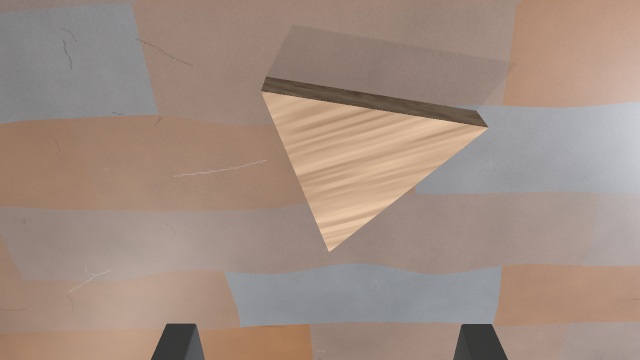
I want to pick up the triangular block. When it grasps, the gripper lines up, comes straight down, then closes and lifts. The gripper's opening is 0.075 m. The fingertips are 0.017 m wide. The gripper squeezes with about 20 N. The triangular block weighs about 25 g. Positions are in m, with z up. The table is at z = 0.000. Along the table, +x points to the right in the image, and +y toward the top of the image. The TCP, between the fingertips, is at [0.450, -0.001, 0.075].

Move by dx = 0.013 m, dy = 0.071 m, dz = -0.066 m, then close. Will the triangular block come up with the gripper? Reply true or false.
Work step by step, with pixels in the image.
Open fingertips: [258, 41] and [481, 38]
Their height above the table: 0.008 m
Way in: clear.
Between the pads: nothing. They close 0.006 m to the side of it.
Answer: false
